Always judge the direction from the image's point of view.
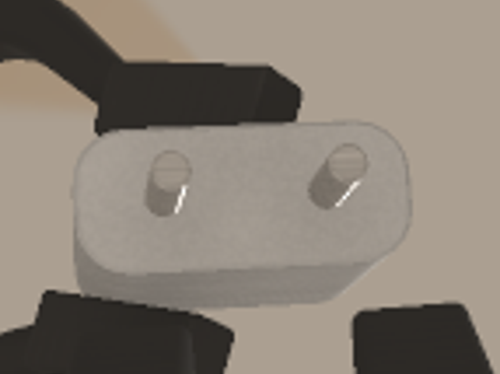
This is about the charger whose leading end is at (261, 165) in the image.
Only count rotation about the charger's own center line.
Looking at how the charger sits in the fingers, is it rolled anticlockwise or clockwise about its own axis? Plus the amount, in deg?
anticlockwise, 20 deg
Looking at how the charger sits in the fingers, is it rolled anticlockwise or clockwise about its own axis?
anticlockwise
